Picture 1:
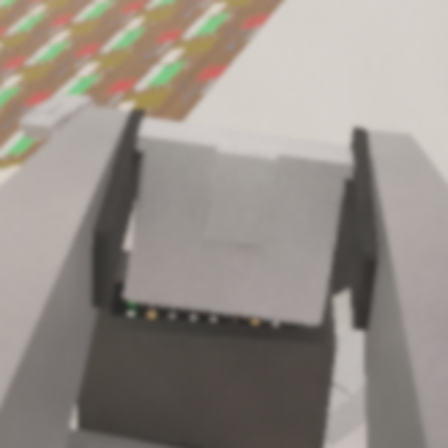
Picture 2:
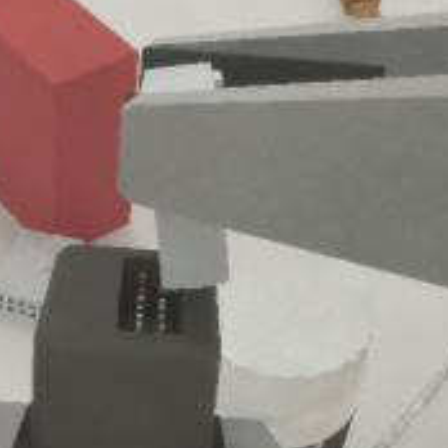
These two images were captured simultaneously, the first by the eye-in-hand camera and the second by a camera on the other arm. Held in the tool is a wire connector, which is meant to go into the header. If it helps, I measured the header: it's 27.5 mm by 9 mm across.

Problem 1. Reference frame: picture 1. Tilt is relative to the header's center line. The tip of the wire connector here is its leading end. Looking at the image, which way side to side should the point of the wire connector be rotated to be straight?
Right

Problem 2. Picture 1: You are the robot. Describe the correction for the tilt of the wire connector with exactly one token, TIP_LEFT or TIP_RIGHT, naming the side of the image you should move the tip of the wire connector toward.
TIP_RIGHT

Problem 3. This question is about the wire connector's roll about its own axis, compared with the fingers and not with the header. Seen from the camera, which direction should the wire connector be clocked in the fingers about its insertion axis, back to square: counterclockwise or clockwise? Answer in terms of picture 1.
clockwise

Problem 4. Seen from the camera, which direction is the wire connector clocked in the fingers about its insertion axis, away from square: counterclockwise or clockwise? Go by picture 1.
counterclockwise

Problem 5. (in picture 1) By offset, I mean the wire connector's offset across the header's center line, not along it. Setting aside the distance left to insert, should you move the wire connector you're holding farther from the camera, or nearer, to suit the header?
Farther

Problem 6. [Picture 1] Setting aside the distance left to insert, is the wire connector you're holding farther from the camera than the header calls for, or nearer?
Nearer

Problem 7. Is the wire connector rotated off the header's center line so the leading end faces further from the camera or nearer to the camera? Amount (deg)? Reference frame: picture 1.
nearer, 11 degrees

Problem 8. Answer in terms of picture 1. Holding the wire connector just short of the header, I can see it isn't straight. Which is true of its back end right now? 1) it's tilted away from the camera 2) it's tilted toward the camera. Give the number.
1

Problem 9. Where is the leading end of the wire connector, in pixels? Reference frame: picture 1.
[222, 301]

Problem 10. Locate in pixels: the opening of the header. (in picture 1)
[204, 304]

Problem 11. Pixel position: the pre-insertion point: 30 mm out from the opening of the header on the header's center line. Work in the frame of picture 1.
[216, 118]

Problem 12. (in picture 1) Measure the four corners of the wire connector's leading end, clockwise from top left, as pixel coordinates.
[129, 277], [317, 301], [320, 326], [123, 300]

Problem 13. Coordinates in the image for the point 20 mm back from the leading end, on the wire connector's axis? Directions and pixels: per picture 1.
[243, 165]

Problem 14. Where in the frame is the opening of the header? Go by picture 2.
[152, 293]

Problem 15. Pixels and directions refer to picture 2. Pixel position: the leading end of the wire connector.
[195, 258]

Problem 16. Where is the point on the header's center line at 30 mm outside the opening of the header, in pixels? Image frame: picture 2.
[169, 65]

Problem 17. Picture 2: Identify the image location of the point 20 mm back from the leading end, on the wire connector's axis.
[180, 108]

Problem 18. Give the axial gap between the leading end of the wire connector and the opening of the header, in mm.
4.4 mm

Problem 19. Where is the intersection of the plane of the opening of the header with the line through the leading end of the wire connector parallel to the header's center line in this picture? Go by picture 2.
[192, 289]

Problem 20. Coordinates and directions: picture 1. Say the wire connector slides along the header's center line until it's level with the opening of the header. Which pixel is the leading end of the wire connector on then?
[221, 327]

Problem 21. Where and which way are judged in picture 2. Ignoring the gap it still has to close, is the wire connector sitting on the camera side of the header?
No

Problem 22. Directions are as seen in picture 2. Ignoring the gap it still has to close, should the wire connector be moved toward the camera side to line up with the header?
Yes
